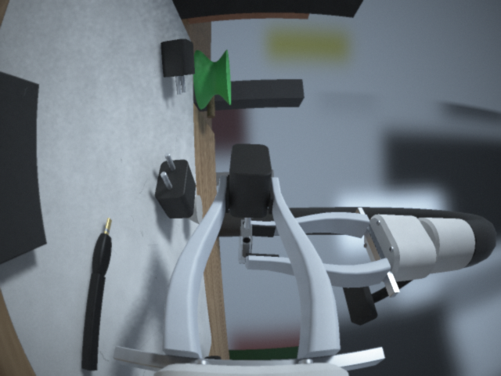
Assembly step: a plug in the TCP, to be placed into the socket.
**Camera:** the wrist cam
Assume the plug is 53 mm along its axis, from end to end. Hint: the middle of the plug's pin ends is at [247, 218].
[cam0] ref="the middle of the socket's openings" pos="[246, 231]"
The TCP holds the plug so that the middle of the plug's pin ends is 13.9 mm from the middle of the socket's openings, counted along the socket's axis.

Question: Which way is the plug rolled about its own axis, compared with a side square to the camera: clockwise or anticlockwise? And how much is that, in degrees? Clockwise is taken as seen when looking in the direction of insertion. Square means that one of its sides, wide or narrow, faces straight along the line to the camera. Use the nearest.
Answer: 2.3° anticlockwise
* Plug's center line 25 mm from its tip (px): [248, 192]
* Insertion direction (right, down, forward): [-0.05, 0.81, 0.59]
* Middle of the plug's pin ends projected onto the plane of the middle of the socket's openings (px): [246, 231]
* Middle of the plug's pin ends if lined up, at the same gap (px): [247, 218]
